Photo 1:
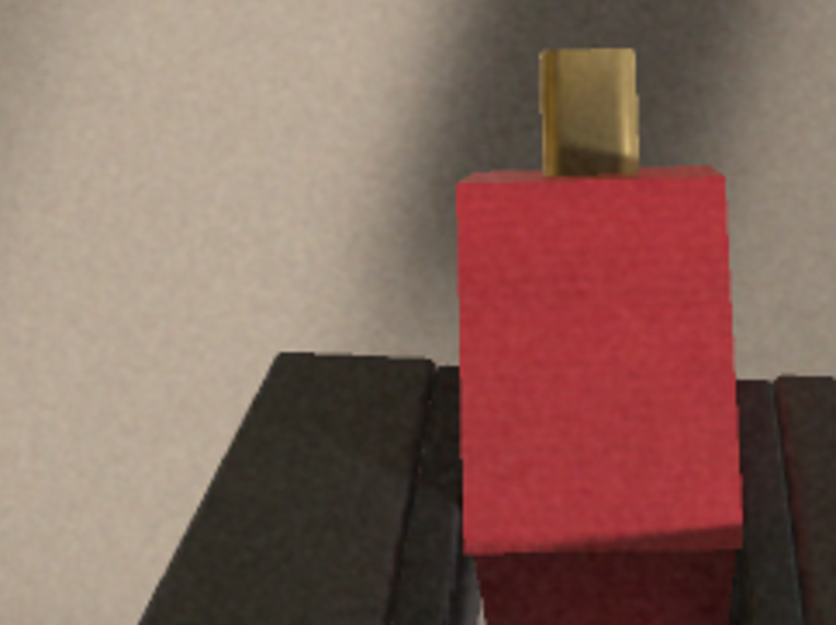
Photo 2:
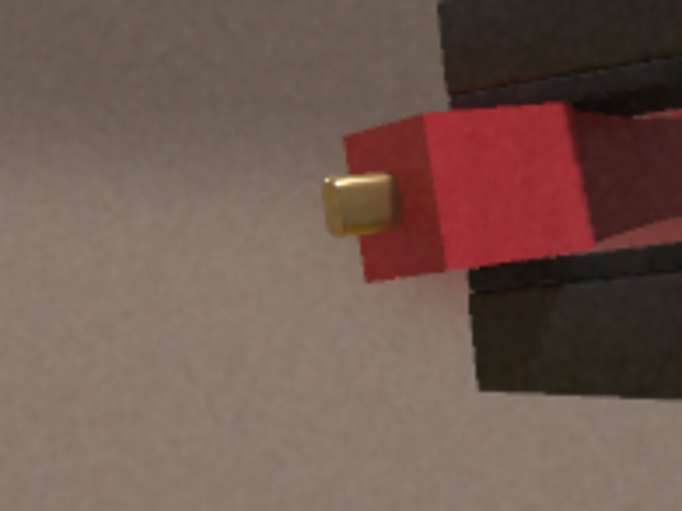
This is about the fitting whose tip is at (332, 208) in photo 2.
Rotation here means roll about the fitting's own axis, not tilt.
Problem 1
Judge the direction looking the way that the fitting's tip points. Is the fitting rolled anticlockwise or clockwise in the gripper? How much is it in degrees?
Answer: 0°
